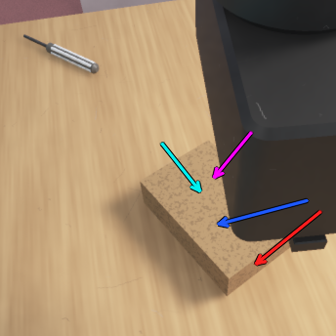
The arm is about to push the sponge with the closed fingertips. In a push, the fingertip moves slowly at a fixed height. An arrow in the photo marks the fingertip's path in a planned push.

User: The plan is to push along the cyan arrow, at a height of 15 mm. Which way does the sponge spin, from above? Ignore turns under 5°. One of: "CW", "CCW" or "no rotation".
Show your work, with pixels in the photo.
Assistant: The push goes from (162, 143) to (199, 190).
In the photo, it goes mostly down.
The center of mass is at (217, 212).
The push's line passes through the center of mass.
Pushing down, through the center of mass, slides it with almost no turn.
Answer: no rotation
